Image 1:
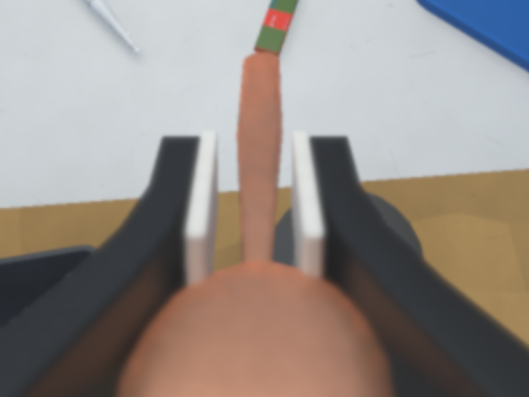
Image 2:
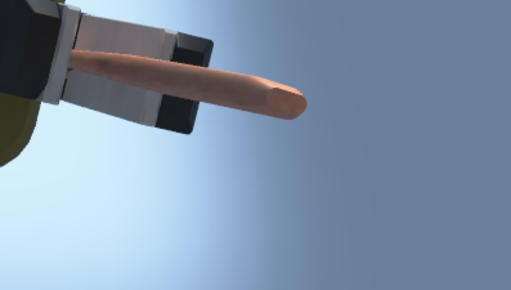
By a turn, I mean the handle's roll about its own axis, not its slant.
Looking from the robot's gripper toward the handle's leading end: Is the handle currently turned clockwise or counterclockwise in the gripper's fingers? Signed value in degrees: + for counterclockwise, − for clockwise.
4

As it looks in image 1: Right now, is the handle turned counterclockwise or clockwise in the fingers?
counterclockwise

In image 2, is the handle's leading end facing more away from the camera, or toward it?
toward
